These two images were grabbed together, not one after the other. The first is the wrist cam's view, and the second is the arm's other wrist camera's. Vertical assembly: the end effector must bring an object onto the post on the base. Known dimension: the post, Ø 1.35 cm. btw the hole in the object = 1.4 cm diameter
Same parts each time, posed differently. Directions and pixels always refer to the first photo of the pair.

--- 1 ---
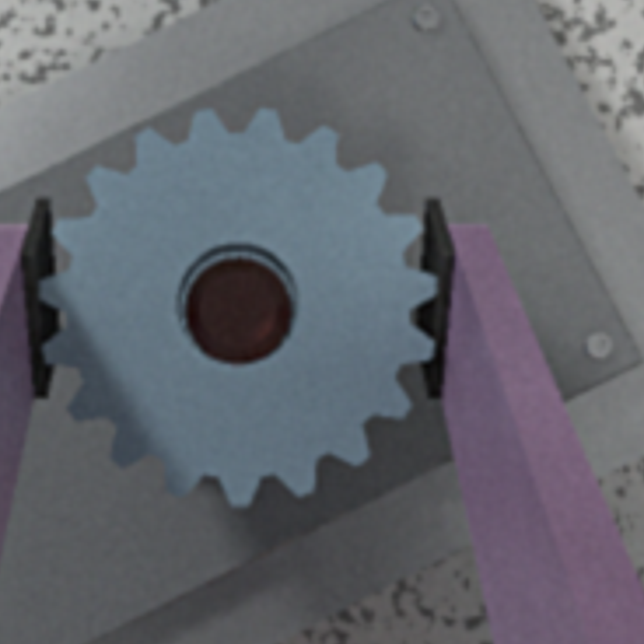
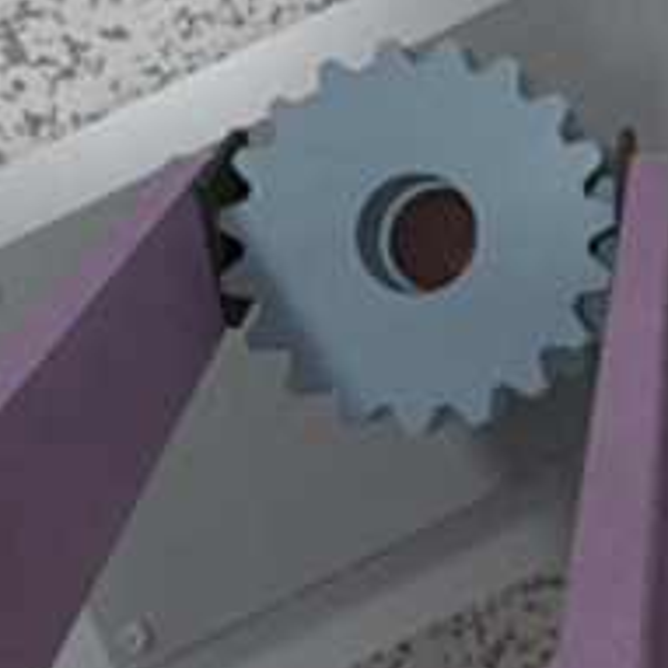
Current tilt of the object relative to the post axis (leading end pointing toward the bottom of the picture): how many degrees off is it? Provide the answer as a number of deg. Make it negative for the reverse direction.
0
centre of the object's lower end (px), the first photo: [238, 308]

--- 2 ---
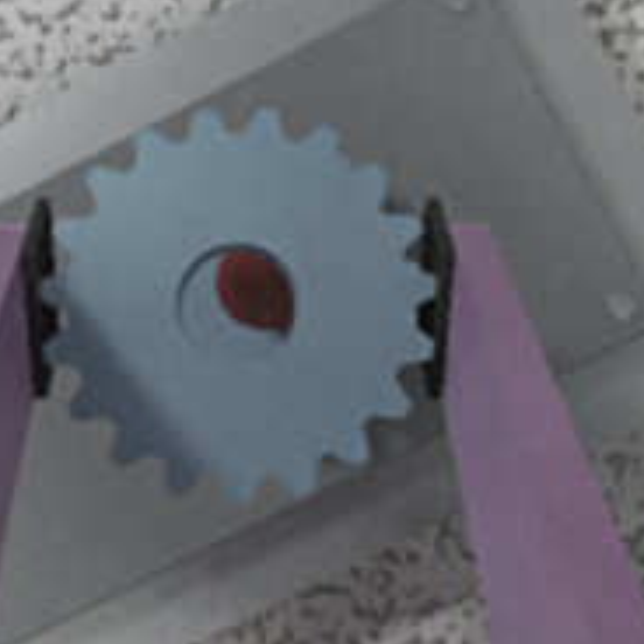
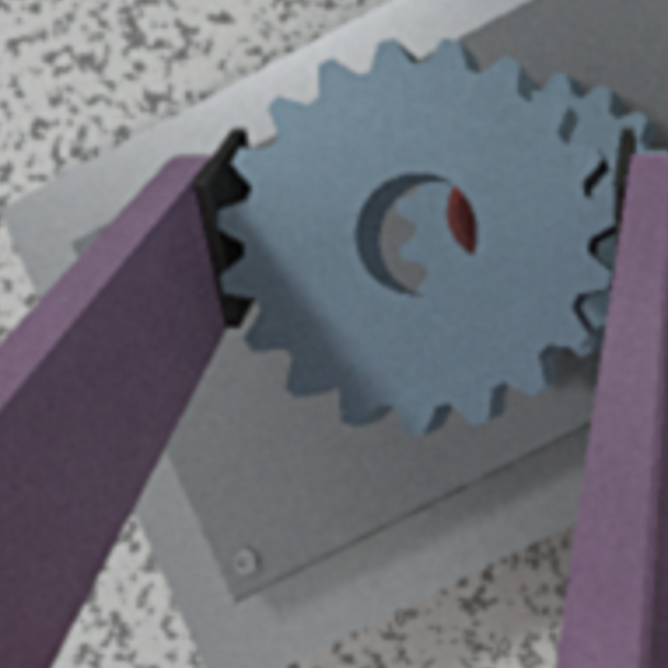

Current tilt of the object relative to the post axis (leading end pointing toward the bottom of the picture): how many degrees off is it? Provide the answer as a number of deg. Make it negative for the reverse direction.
3
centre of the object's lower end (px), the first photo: [238, 308]

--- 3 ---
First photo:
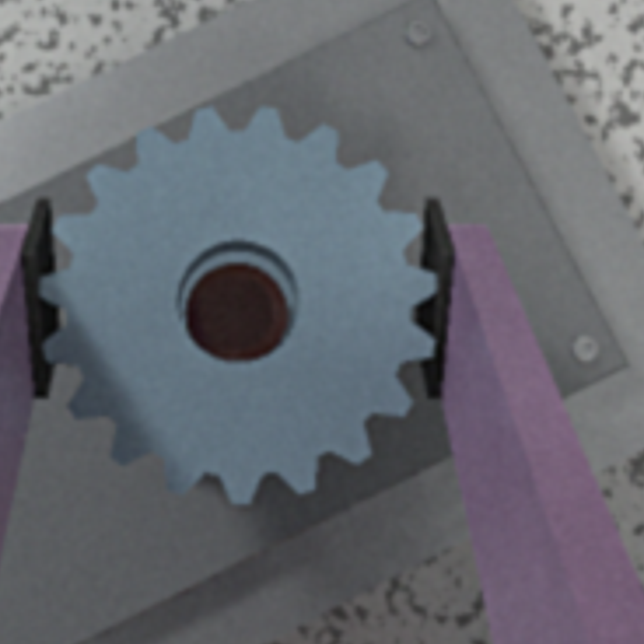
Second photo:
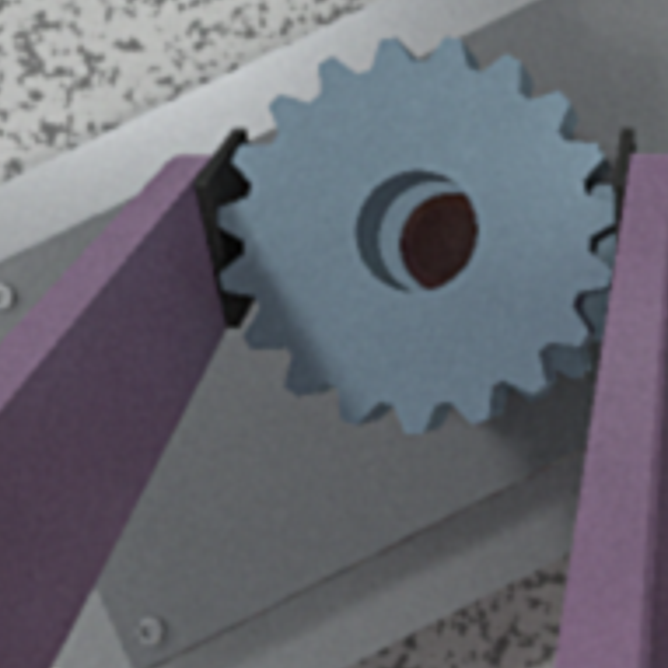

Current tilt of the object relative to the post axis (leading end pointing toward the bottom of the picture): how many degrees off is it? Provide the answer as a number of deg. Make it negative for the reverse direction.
1
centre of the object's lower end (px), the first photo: [237, 308]

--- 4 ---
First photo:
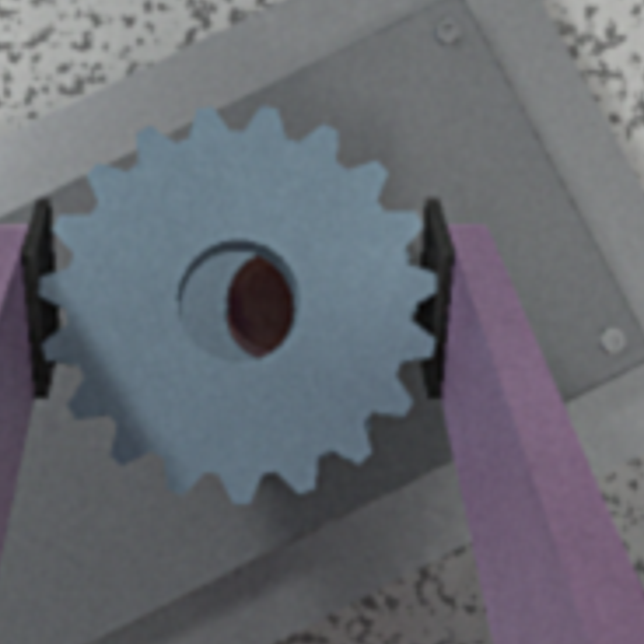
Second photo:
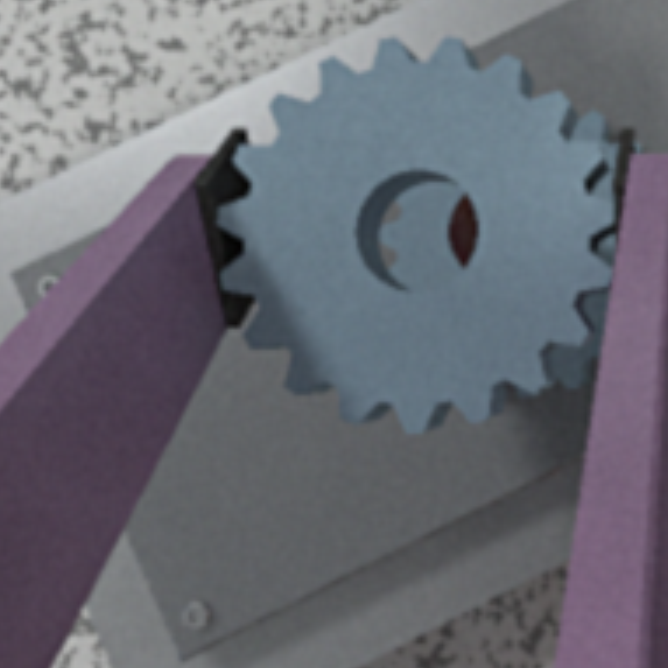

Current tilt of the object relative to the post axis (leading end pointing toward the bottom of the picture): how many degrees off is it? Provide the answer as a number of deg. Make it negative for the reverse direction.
0
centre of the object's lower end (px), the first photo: [237, 308]
